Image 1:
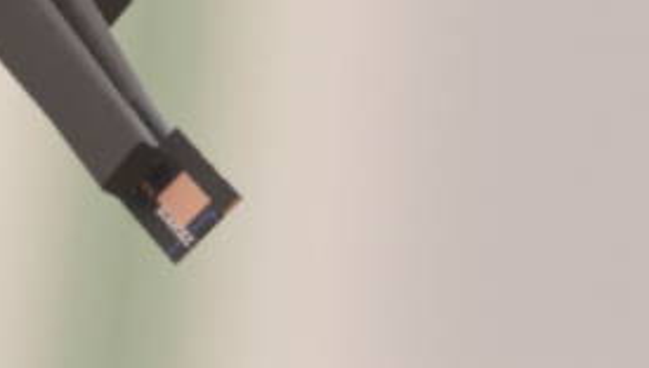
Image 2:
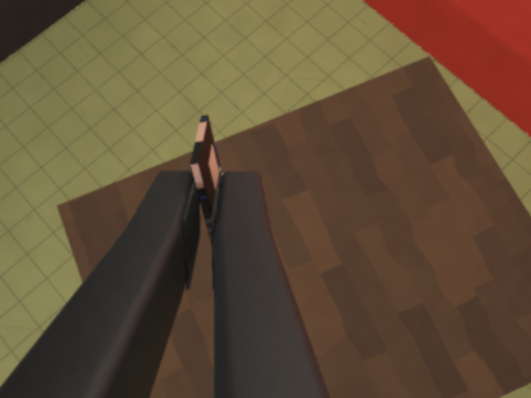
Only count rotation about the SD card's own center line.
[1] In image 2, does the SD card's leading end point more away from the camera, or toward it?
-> away

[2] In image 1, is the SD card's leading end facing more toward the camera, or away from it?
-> toward

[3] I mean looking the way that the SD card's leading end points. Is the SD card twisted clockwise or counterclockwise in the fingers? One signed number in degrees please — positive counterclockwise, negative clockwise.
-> 11

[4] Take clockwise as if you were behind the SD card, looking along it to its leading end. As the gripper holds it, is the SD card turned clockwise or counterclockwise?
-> counterclockwise

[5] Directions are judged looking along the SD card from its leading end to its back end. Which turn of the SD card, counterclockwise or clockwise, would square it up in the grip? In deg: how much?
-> 11 deg counterclockwise
